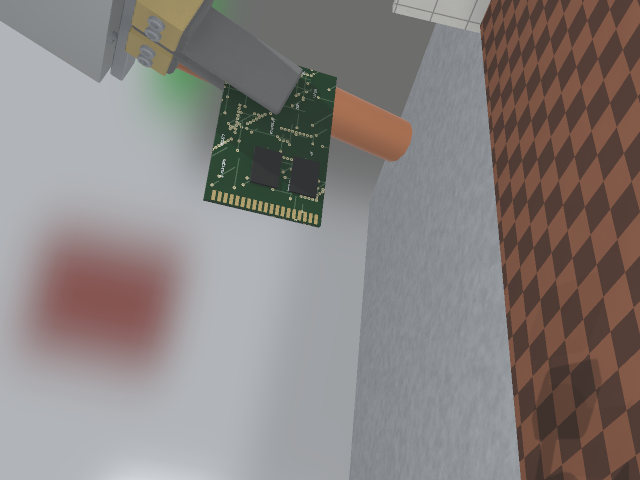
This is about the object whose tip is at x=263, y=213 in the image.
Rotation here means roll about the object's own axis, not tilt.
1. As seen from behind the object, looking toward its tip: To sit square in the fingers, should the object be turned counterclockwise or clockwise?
Counterclockwise
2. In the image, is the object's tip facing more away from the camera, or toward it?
Toward
